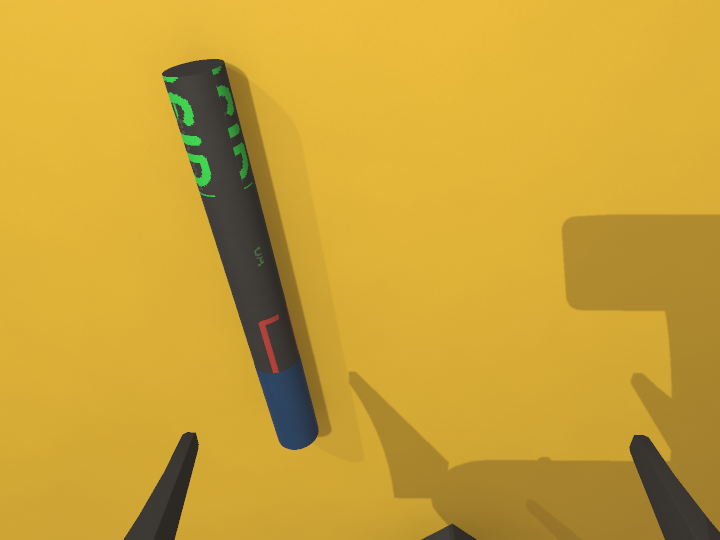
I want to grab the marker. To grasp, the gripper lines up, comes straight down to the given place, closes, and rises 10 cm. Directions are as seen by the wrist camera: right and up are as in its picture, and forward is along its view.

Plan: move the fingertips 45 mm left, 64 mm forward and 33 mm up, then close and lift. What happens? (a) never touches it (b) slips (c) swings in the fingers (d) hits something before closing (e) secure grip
e

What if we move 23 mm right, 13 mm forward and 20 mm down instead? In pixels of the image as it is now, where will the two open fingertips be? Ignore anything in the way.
(306, 503) and (701, 507)

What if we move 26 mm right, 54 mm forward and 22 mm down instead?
(327, 457) and (632, 459)

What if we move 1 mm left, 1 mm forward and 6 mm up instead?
(194, 412) and (625, 414)

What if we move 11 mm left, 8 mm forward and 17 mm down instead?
(161, 502) and (569, 505)
